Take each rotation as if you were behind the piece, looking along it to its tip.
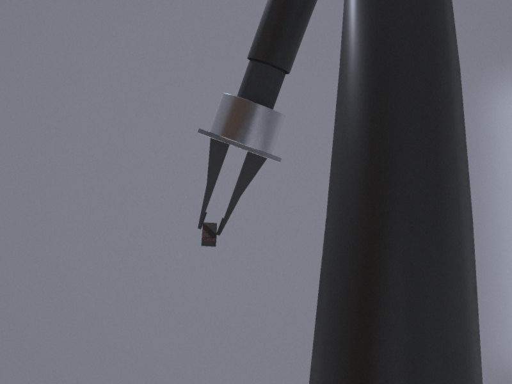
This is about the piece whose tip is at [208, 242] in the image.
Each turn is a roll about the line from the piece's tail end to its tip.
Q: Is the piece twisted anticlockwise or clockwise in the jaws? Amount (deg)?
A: clockwise, 14°
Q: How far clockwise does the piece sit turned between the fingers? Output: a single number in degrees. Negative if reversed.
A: +14
